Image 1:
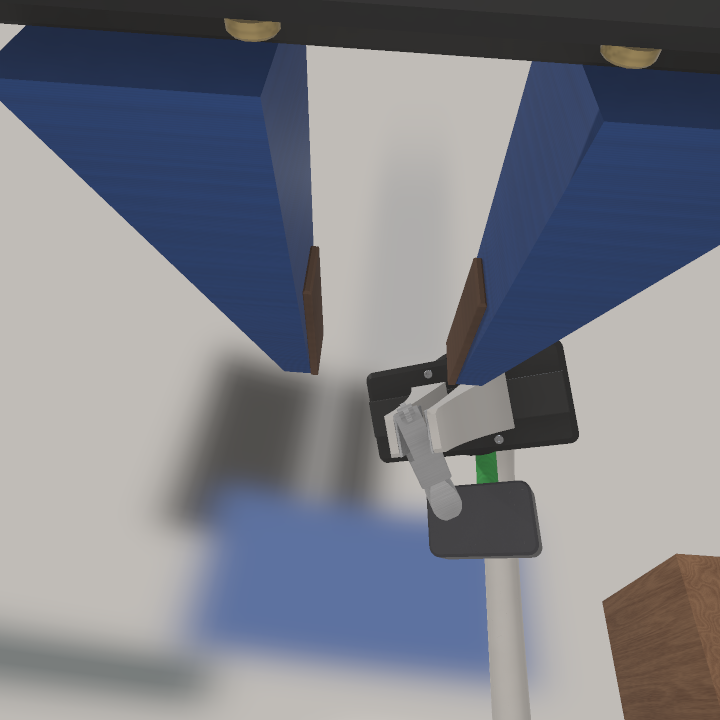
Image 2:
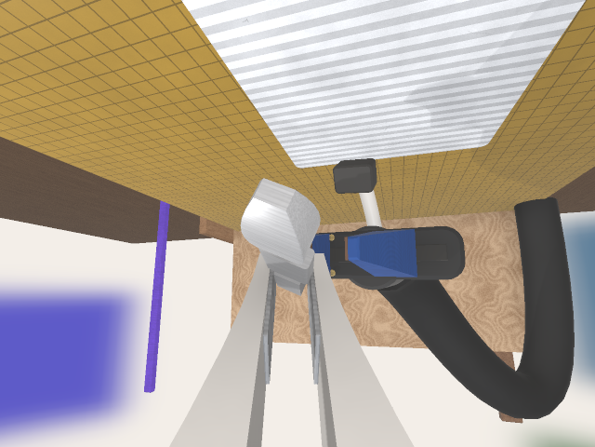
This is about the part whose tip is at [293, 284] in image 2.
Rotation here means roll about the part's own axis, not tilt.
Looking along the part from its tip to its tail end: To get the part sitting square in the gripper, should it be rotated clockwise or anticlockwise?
clockwise
